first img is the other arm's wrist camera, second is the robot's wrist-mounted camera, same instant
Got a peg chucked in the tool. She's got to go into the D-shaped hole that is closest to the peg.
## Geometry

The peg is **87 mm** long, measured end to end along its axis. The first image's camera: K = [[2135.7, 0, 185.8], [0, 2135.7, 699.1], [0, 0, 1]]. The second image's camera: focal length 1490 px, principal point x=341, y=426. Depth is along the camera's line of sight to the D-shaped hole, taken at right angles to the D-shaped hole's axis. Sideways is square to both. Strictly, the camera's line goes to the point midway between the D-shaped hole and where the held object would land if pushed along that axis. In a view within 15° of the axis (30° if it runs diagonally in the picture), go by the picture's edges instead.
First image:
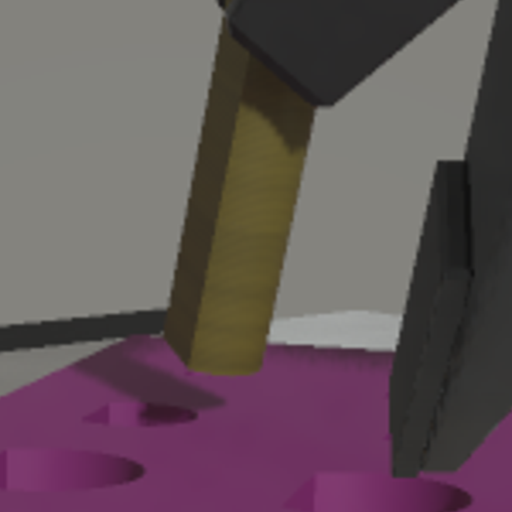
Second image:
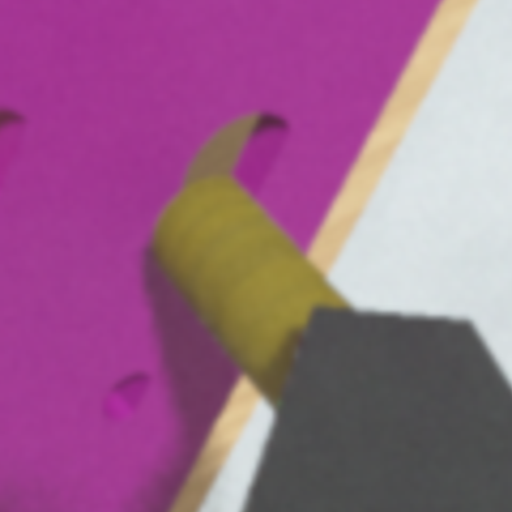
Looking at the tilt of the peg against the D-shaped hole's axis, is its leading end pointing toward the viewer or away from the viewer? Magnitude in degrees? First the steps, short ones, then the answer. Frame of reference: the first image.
If it were straight, the peg would be seen about 81° from end-on
It's seen about 73° from end-on
Its tail end leans 81 - 73 = 8° toward the viewer, so its leading end points away from the viewer
So: away, 8°
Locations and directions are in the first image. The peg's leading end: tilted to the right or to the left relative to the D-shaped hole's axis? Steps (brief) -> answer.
Leading end at x=205, y=355
30 mm back along its center line: x=253, y=114
If it were straight, that would be at x=212, y=105
The difference has a component of 40.4 px to the right
At about 8.39 px/mm, that's 40.4 / 8.39 = 4.8 mm
Its tail end leans asin(4.8 / 30) = 9° that way, so its leading end points to the left
So: left
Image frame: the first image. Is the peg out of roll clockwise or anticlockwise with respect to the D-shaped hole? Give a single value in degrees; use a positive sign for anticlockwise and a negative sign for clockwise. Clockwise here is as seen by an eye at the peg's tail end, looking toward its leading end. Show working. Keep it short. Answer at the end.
Across its leading end, its midline runs from x=163, y=351 to x=247, y=359
Matched to the D-shaped hole, that would run from x=163, y=344 to x=248, y=367
So it's rolled about 32° anticlockwise
So: +32
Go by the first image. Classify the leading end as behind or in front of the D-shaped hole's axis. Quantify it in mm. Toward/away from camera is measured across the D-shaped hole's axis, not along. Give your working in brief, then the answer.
The first image: leading end at x=205, y=355, D-shaped hole at x=133, y=414
The second image: leading end at x=209, y=232, D-shaped hole at x=239, y=170
Let g be the gap along the axis, d the offset away from the first image's camera, and s the offset to the right in the first image
s ≈ 8.8 mm
In the first image it looks 7.4 mm out along the axis: 0.98 g + 0.18 d = 7.4
In the second image it looks -7.4 mm across the axis (right is positive): -0.71 d - 0.71 s = -7.4
Solving: g = 7.3 mm, d = 1.6 mm
So: behind, 1.6 mm
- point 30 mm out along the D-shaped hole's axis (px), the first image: x=137, y=166
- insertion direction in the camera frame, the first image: [-0.02, 0.95, 0.31]
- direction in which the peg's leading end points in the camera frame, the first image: [-0.18, 0.88, 0.44]
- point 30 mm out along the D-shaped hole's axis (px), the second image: x=390, y=327
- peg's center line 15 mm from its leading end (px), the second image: x=268, y=300
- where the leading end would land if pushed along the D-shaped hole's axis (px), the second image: x=175, y=195
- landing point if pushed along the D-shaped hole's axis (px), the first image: x=204, y=413
